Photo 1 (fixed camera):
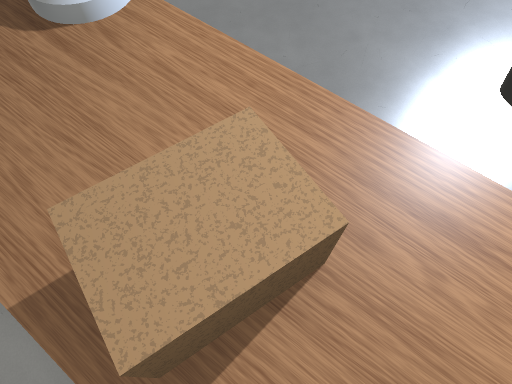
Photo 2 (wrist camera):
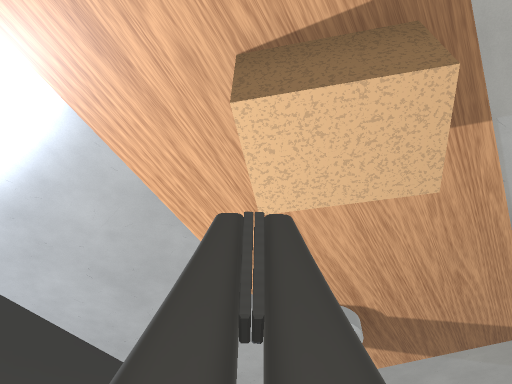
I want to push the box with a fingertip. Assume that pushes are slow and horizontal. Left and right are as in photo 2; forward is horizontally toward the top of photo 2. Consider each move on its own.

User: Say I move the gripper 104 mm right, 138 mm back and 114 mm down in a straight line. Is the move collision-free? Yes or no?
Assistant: Yes

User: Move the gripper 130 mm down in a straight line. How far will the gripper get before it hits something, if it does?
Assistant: All the way

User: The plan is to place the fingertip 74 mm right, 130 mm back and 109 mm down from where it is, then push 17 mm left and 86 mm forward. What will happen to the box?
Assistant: It slides, and turns counterclockwise by about 20° (seen from above).

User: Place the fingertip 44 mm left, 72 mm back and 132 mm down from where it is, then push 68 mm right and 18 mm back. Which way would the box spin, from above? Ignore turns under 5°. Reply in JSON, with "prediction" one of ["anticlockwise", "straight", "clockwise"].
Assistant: {"prediction": "anticlockwise"}

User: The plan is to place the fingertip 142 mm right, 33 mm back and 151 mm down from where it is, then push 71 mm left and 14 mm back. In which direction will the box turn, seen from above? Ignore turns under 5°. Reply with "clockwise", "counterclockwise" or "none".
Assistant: none
